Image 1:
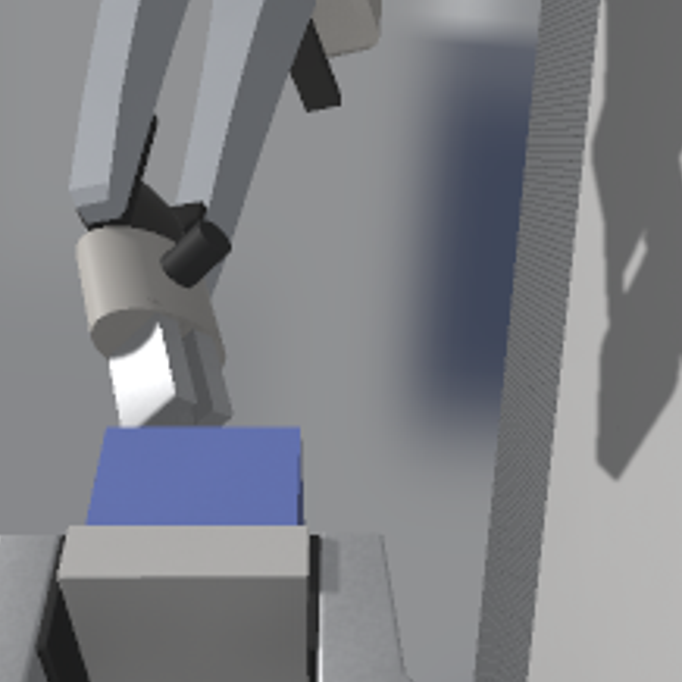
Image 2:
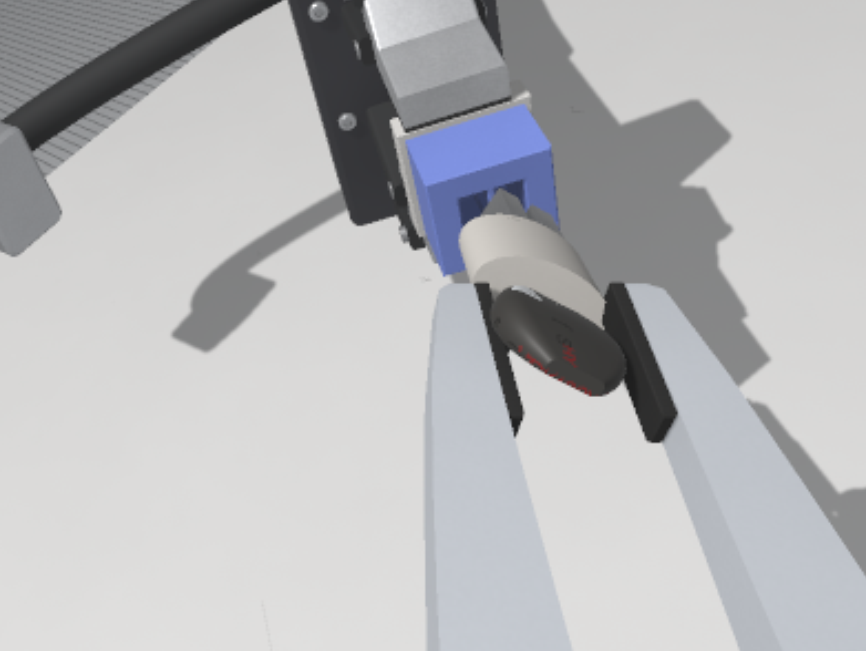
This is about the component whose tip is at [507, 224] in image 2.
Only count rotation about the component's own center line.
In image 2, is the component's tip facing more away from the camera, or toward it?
Away

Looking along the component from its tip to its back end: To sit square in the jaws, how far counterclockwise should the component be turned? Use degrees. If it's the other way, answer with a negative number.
-26

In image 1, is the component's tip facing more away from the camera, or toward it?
Toward

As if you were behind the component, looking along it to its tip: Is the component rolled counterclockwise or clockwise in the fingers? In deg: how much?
Clockwise, 26°
